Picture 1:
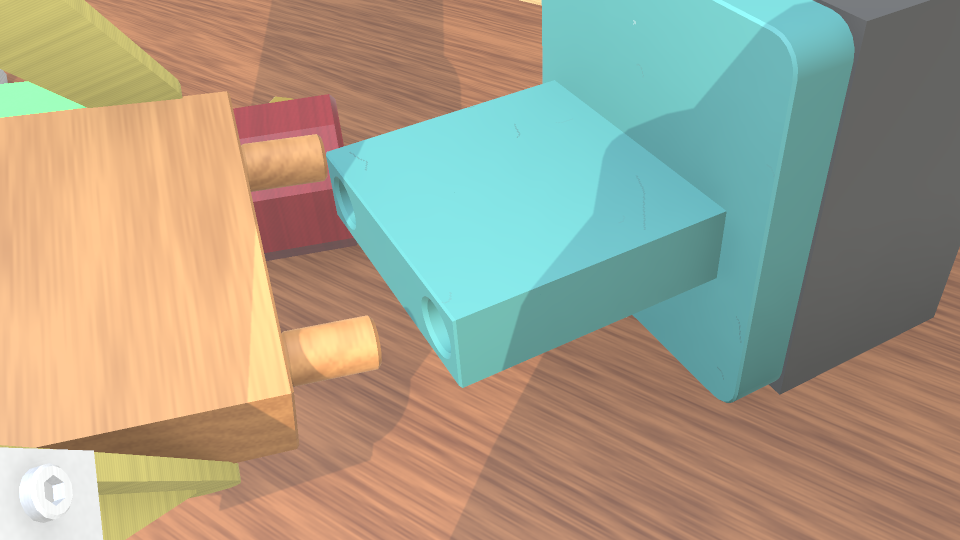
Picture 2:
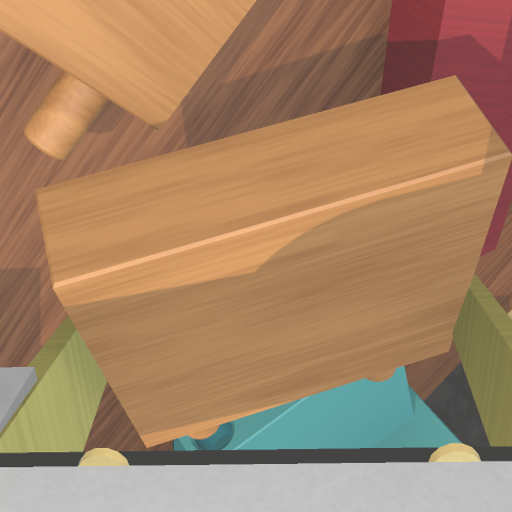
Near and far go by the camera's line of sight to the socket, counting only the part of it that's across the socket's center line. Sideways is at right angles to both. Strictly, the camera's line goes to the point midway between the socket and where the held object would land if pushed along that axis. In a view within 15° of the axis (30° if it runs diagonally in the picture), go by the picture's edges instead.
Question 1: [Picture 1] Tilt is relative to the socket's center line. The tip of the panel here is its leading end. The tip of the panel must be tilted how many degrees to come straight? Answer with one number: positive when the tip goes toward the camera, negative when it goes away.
-4°
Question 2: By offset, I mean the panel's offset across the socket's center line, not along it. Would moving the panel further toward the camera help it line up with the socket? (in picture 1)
No
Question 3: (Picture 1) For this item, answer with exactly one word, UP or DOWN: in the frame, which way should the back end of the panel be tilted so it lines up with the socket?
DOWN
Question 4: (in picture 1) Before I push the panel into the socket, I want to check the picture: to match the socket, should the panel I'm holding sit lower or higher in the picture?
lower
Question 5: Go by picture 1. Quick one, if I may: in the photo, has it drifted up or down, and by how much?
Up, 4.9 mm
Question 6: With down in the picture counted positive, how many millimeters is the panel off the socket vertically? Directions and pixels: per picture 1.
-4.9 mm
